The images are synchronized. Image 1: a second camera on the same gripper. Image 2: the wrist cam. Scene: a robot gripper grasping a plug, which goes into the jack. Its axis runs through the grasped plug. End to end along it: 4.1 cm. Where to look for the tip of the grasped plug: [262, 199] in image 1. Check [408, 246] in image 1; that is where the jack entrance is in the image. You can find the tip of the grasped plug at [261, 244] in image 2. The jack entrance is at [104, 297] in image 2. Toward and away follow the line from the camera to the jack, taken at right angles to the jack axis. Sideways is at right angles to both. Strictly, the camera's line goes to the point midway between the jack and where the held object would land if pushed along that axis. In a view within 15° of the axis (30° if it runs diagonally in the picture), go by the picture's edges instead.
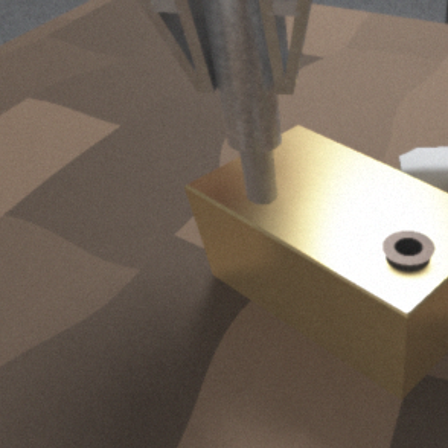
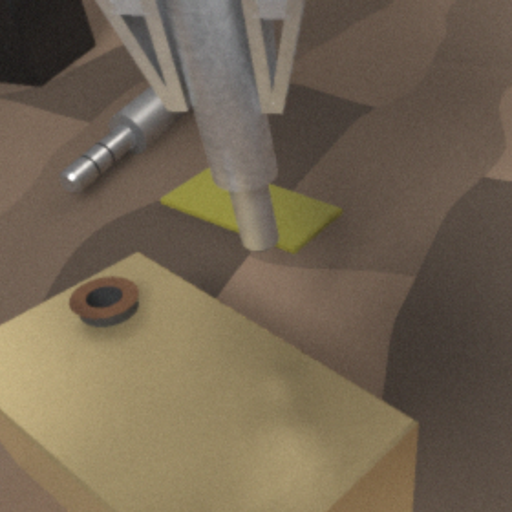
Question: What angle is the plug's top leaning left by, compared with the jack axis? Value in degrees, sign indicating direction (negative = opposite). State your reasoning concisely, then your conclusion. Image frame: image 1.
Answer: Tip at [262, 199]
20 mm back along its center line: [246, 81]
If it were straight, that would be at [239, 82]
The difference has a component of 6.8 px right
At about 6.75 px/mm, that's 6.8 / 6.75 = 1.0 mm
Its top leans asin(1.0 / 20) = 3° that way, so its tip points left
Answer: -3
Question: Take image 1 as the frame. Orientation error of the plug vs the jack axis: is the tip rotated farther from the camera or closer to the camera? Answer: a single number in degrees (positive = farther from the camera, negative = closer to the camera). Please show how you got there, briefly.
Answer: If it were straight, the plug would be seen about 57° from end-on
It's seen about 57° from end-on
Its top leans 57 - 57 = 0°
Answer: 0
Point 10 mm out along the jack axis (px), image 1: [411, 203]
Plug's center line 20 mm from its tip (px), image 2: [229, 104]
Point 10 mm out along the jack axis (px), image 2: [80, 242]
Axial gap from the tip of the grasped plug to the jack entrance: 10.2 mm
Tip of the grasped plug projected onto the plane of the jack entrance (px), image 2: [271, 299]
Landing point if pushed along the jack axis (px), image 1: [271, 244]
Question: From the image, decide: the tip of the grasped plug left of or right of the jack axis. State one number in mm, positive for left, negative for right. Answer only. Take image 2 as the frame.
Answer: -25.1
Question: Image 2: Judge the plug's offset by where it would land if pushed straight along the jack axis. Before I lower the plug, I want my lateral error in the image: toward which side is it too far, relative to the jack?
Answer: The right.
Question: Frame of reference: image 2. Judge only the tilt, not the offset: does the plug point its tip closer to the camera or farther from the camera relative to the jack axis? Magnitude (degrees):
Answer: 0°
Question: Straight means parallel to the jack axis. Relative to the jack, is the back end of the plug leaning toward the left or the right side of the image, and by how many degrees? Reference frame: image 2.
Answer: Toward the left side, 3 degrees
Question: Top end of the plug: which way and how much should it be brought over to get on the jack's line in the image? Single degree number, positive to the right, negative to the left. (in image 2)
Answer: 3°
